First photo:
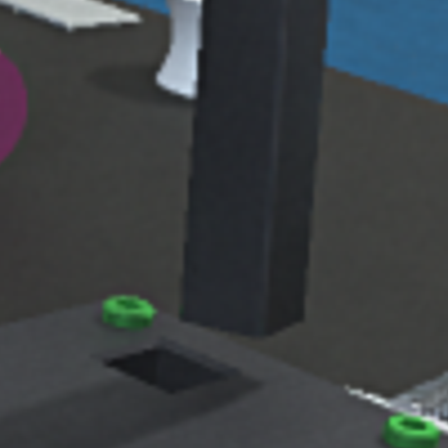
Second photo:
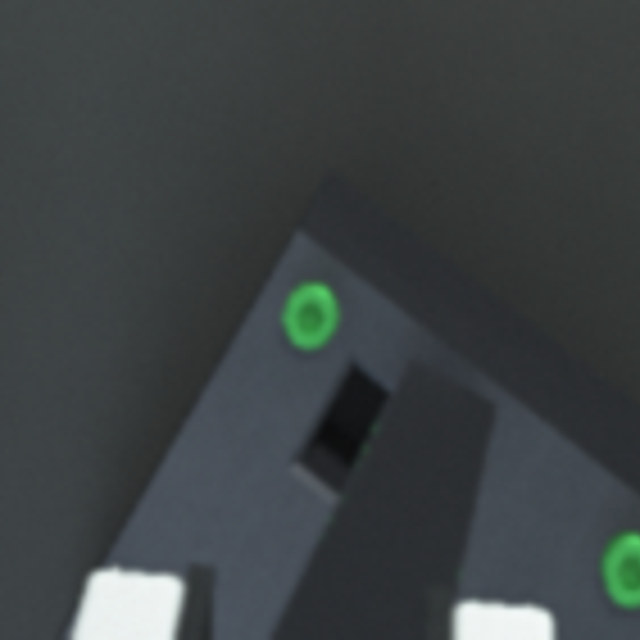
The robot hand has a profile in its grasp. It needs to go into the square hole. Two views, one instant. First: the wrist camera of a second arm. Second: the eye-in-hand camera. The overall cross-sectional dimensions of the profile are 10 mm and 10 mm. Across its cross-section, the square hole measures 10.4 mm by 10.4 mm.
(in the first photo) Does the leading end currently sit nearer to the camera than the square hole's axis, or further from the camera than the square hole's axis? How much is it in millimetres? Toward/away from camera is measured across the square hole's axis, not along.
further, 2.0 mm
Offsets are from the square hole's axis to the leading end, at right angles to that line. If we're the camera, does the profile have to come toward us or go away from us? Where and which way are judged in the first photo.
toward us
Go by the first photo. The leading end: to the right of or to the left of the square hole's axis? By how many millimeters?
right, 7.2 mm
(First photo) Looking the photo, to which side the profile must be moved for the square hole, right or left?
Left
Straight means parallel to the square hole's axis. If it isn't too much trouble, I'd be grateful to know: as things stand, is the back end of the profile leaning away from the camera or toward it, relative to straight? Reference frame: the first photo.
Away
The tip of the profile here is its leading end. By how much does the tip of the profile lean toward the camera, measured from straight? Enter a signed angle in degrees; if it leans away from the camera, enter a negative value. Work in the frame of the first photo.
3.0°
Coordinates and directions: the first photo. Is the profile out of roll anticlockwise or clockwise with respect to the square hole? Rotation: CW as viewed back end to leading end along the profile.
anticlockwise
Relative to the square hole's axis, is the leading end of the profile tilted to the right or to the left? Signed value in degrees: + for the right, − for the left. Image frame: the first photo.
4.0
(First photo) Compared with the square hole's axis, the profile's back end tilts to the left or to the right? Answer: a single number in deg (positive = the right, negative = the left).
-4.0
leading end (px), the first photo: (241,319)
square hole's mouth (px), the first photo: (165,364)
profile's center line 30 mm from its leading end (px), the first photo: (263,37)
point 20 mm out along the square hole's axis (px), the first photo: (191,182)
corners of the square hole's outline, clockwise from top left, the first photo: (95,357), (160,339), (234,371), (170,390)
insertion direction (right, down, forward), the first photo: [-0.12, 0.94, 0.31]
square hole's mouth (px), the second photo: (367,448)
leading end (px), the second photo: (434,436)
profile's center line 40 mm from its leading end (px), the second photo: (387,573)
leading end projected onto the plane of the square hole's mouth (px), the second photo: (435,419)
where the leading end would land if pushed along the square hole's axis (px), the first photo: (234,367)
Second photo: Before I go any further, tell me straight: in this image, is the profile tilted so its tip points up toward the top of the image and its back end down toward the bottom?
No
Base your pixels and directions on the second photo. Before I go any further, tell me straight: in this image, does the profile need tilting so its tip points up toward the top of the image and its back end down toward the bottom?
Yes
